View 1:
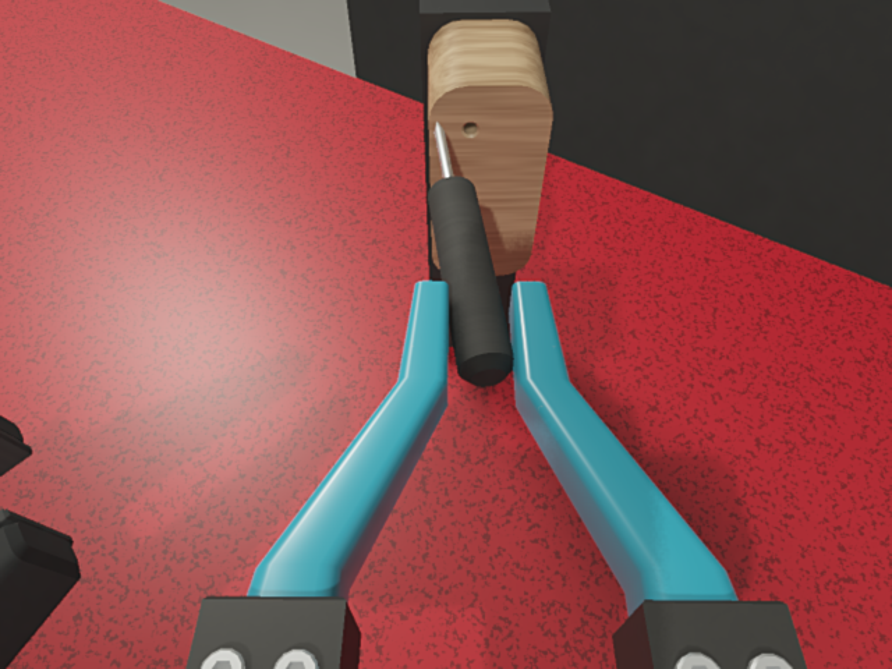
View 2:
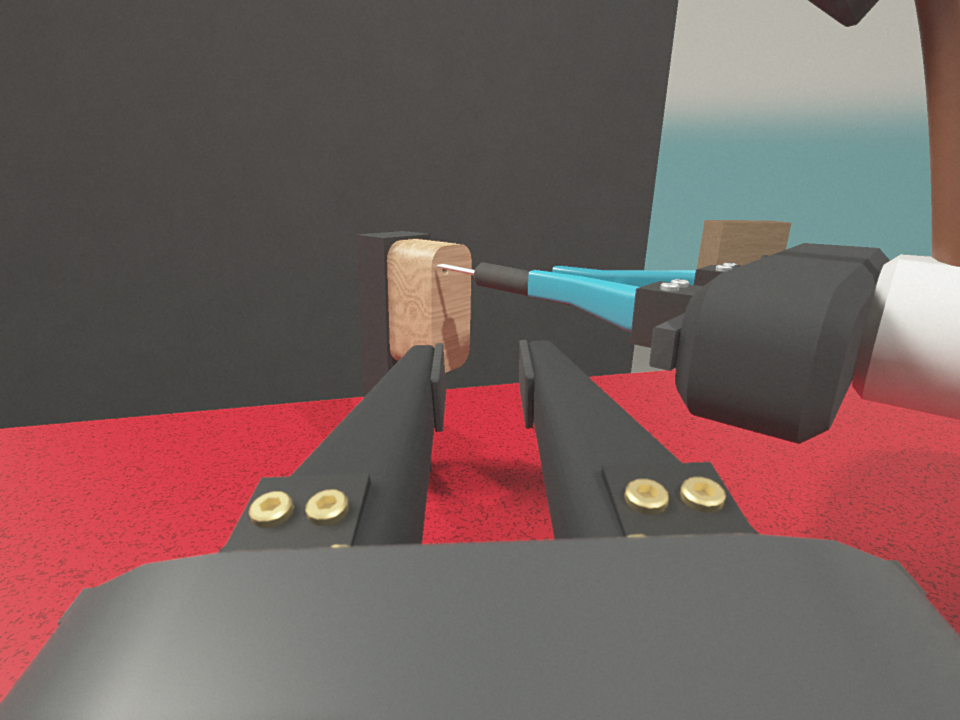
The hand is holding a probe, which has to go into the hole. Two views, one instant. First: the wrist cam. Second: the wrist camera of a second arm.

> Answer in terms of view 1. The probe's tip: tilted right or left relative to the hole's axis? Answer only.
left

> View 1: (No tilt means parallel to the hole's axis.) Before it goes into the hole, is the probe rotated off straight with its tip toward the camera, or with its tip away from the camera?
It's rotated with its tip toward the camera.

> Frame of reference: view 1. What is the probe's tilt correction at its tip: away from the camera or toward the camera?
The tip needs 3.8° away from the camera.

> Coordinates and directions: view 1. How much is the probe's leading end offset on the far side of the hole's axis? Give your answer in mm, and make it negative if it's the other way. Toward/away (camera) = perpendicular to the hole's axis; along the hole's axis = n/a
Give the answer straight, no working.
-3.8

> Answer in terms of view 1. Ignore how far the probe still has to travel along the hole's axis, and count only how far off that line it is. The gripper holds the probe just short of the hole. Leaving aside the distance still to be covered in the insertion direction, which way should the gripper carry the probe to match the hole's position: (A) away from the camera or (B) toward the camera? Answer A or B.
A

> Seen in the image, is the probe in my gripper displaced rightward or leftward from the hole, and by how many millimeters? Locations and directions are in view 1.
Leftward, 7.6 mm

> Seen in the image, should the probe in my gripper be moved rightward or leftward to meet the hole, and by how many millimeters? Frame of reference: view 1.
Rightward, 7.6 mm
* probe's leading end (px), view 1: [437, 122]
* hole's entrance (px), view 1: [470, 130]
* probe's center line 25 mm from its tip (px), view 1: [452, 199]
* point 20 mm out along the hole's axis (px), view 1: [474, 185]
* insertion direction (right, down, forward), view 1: [-0.02, -0.80, 0.60]
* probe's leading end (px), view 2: [437, 265]
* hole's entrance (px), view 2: [445, 270]
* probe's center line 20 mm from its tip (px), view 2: [474, 272]
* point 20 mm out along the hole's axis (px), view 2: [478, 275]
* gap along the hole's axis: 1.8 mm
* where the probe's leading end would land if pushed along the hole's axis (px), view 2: [434, 264]
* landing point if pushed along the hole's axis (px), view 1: [437, 117]

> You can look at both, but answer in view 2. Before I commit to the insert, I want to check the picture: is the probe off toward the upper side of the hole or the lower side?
It's off toward the upper side in the picture.

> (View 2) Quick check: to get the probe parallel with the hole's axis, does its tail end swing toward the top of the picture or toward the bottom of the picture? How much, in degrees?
2.0 degrees up

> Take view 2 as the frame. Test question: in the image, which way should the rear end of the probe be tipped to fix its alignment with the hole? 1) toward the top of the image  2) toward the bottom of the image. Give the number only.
1
